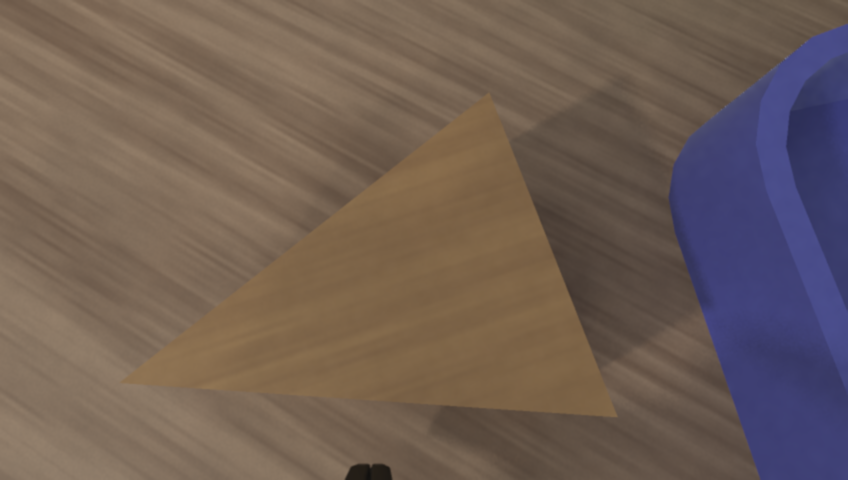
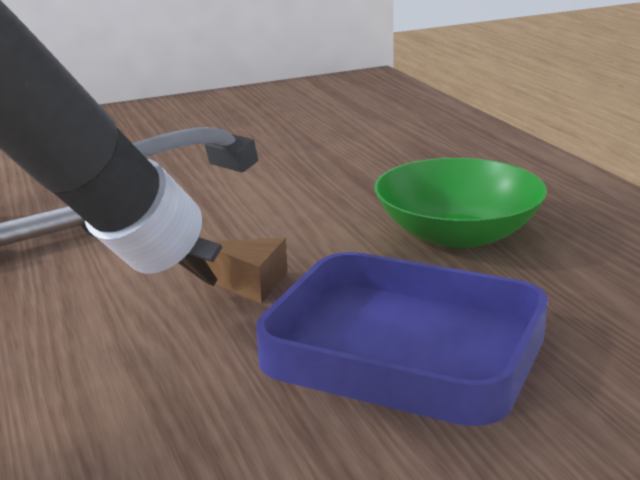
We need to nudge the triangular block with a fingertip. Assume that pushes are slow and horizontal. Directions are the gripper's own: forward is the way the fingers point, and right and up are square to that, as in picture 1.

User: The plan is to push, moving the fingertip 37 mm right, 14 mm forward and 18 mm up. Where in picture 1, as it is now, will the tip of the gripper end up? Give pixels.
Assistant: [536, 367]

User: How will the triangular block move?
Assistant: It slides, and turns counterclockwise by about 15° (seen from above).

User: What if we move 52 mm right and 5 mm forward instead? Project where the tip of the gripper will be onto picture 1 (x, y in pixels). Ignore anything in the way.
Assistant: [602, 455]
